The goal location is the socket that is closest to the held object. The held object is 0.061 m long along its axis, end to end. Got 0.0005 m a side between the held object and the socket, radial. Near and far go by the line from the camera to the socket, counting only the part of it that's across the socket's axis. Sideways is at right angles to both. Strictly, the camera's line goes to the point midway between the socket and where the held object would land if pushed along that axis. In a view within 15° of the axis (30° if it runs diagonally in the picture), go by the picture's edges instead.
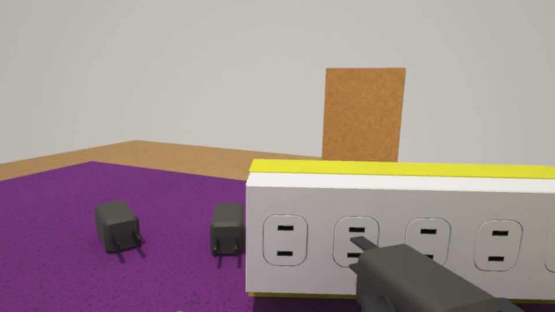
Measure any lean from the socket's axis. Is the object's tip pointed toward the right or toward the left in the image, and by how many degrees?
Toward the left, 19°
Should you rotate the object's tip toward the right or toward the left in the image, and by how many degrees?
Toward the right, 19°
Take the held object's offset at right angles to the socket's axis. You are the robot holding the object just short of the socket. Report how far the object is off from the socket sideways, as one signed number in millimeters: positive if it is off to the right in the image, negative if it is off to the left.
-2 mm
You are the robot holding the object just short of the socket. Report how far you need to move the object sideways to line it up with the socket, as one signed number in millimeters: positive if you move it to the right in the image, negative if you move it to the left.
+2 mm
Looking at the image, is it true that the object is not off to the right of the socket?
Yes
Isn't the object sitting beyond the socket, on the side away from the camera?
Yes
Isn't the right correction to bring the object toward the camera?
Yes
